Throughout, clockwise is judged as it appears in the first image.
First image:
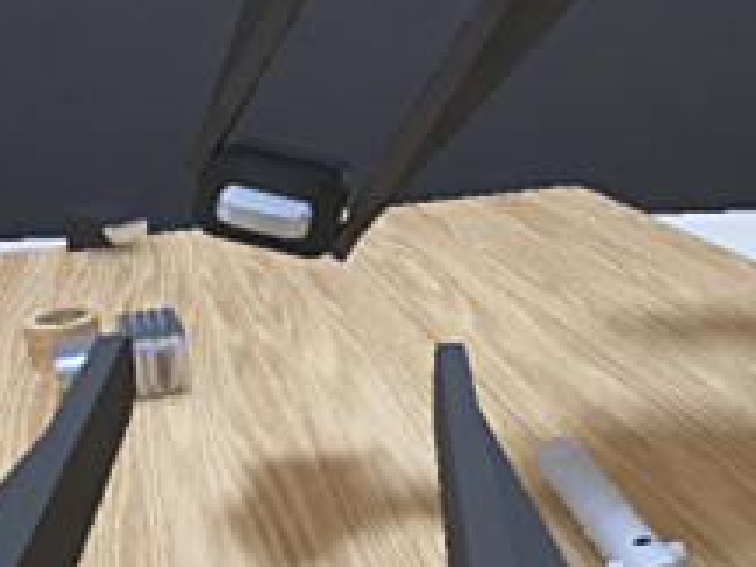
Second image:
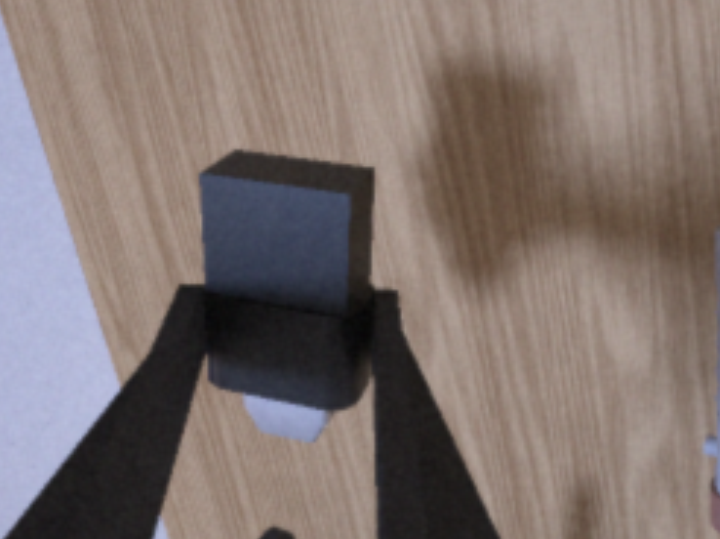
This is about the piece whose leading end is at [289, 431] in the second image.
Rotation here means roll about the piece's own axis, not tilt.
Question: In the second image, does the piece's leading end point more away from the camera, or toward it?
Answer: Away

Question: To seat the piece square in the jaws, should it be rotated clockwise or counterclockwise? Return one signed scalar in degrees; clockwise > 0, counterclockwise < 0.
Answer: 18
